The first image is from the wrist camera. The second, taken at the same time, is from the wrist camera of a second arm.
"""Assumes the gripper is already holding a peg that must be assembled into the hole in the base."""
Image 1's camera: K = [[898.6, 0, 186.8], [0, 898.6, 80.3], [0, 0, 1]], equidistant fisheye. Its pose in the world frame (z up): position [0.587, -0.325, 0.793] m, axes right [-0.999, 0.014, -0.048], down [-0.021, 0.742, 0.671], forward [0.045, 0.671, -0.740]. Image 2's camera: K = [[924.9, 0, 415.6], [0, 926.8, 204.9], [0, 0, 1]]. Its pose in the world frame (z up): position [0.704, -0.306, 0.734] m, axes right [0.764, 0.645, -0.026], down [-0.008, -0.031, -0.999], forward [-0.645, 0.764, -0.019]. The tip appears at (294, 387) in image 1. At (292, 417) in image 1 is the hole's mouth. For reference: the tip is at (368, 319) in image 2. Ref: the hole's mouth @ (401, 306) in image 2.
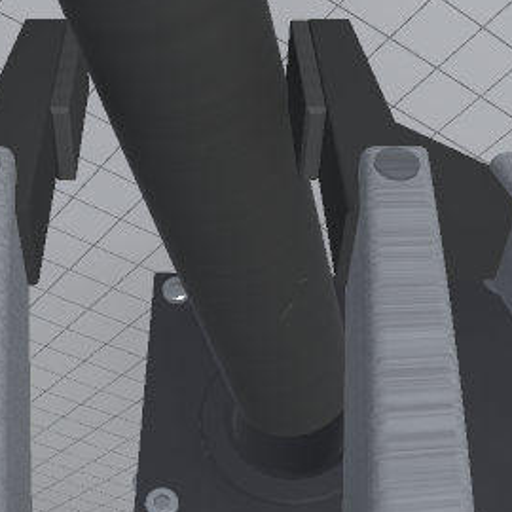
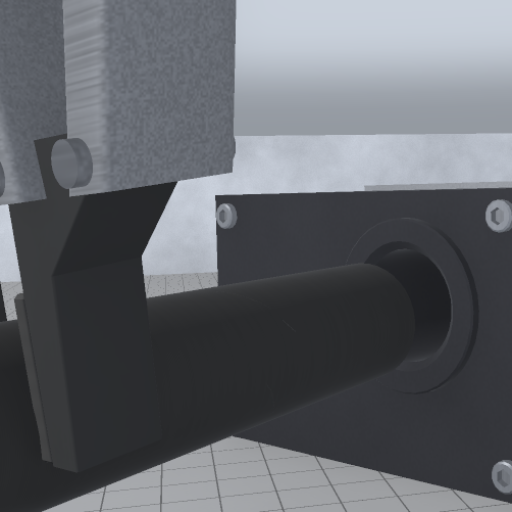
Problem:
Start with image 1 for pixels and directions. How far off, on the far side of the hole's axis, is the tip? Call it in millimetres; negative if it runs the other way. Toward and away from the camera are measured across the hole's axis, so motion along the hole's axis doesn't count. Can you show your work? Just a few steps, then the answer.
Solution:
Image 1: tip at (294, 387), hole at (292, 417)
Image 2: tip at (368, 319), hole at (401, 306)
Let g be the gap along the axis, d the offset away from image 1's camera, and s the offset to the right in image 1
s ≈ -0.6 mm
In image 1 it looks 6.2 mm out along the axis: 0.45 g + 0.89 d = 6.2
In image 2 it looks 7.2 mm out along the axis: 0.67 g + 0.27 d + 0.7 s = 7.2
Solving: g = 10.8 mm, d = 1.5 mm
Answer: 1.5
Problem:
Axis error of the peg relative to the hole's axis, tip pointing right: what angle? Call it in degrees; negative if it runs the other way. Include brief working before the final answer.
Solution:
Tip at (294, 387)
50 mm back along its center line: (244, 236)
If it were straight, that would be at (320, 232)
The difference has a component of 74.1 px left
At about 6.47 px/mm, that's 74.1 / 6.47 = 11.5 mm
Its back end leans asin(11.5 / 50) = 13° that way, so its tip points right
Answer: 13
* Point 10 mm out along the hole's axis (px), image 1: (296, 395)
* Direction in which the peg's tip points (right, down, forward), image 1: [0.25, 0.73, 0.64]
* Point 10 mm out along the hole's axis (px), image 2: (370, 311)
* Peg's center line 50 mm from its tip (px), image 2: (213, 362)
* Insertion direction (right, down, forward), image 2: [0.64, -0.03, 0.76]
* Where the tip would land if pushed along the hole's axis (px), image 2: (403, 313)
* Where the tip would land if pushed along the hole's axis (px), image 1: (290, 411)
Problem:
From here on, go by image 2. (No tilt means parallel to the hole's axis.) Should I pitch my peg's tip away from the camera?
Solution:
No.
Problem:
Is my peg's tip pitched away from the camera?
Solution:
Yes.
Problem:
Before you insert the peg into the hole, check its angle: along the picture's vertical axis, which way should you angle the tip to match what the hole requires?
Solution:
Down
